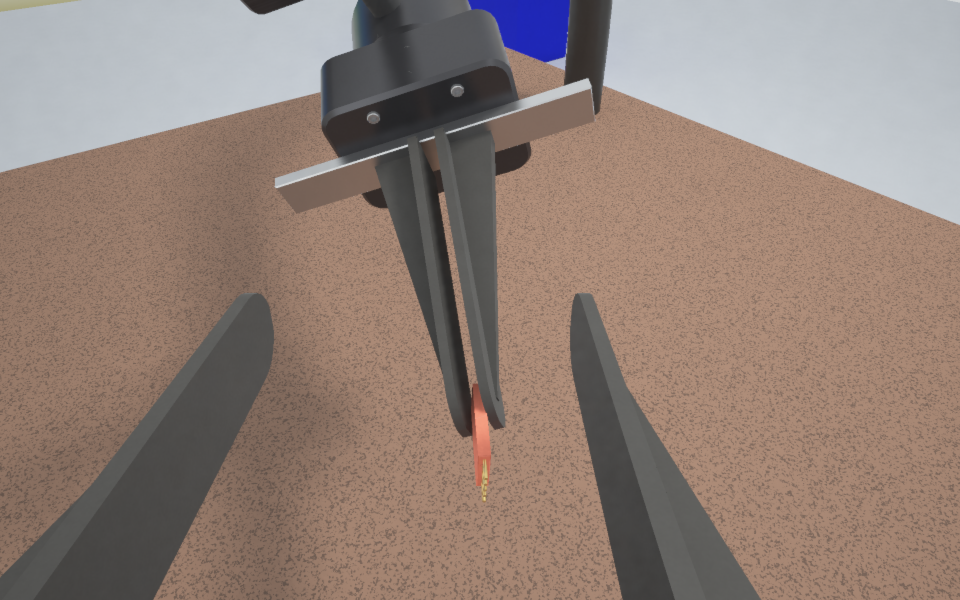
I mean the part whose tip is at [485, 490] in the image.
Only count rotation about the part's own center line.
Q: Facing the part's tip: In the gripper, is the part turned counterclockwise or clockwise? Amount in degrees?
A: 19° clockwise

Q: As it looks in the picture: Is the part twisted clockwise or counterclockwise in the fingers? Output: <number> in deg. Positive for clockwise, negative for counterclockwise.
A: 19

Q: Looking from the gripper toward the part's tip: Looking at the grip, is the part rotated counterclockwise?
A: Yes
